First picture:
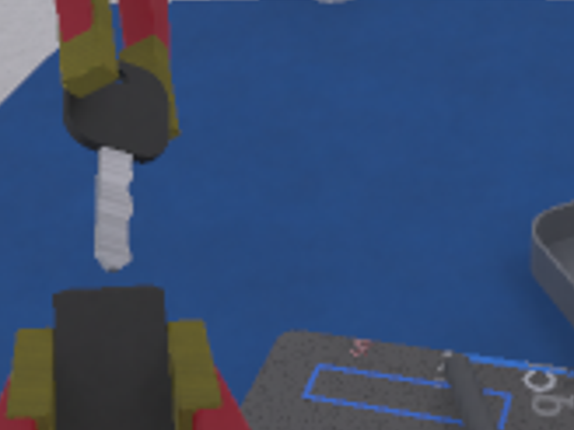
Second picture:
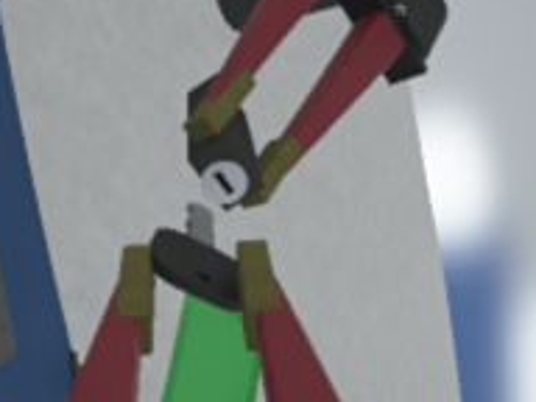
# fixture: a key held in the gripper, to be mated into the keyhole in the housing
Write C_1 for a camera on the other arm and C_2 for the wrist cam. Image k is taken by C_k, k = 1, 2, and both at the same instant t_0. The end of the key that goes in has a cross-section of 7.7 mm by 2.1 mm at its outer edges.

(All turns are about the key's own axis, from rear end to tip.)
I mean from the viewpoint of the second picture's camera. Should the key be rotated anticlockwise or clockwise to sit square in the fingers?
Anticlockwise

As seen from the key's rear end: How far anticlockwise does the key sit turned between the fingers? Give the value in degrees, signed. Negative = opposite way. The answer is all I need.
-29.7
